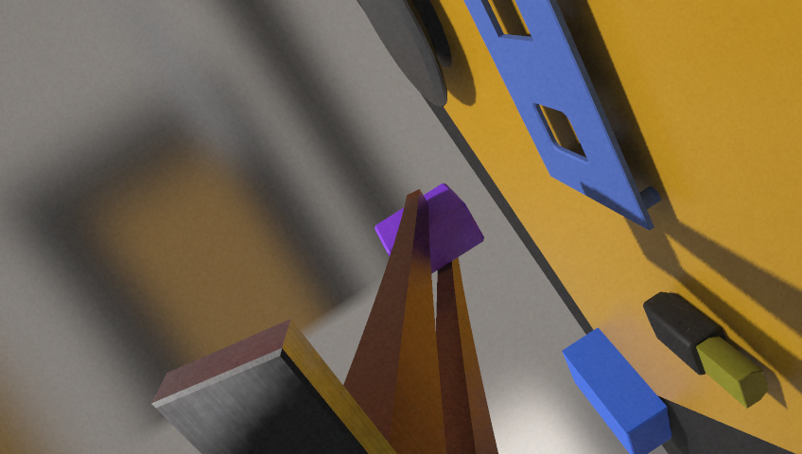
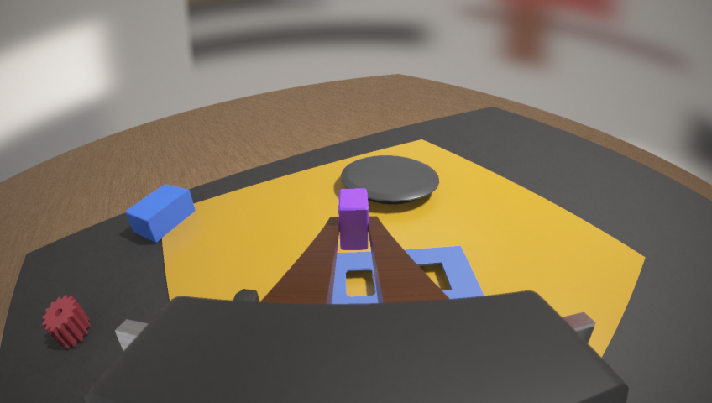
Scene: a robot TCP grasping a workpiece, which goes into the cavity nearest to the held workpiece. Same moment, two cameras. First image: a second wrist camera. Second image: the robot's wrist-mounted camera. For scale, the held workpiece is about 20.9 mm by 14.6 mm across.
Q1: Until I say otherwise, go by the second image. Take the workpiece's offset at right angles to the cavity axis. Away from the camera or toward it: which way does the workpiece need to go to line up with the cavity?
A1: away
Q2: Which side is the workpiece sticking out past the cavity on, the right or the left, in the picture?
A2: left
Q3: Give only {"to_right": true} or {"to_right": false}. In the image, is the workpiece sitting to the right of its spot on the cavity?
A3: {"to_right": false}
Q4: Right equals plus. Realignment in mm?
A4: 3 mm
